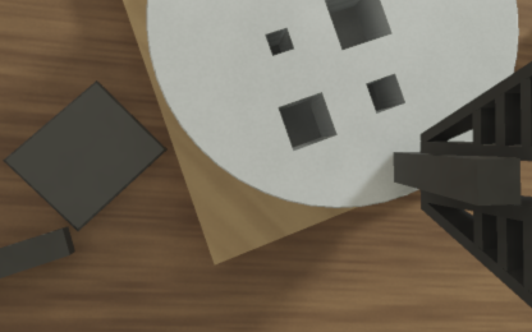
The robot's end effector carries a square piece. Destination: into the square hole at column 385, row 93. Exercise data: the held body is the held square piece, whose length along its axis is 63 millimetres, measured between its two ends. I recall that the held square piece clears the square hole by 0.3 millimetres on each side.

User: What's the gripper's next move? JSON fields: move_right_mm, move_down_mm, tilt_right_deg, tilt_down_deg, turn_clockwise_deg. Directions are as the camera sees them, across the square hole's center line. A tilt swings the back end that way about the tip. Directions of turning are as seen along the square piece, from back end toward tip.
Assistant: {"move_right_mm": -5.5, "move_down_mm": -17.4, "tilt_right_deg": 1, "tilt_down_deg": -1, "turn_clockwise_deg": -20}

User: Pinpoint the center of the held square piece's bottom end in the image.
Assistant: x=408, y=166

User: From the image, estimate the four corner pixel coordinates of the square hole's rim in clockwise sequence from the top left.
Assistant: x=365, y=83, x=395, y=73, x=405, y=103, x=376, y=113

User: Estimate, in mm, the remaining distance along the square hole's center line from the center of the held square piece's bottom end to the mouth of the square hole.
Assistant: Unclear from nearly end-on: roughly 0 to 8 mm. A side view would help.

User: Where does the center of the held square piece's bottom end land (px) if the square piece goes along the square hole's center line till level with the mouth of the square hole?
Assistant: x=407, y=166
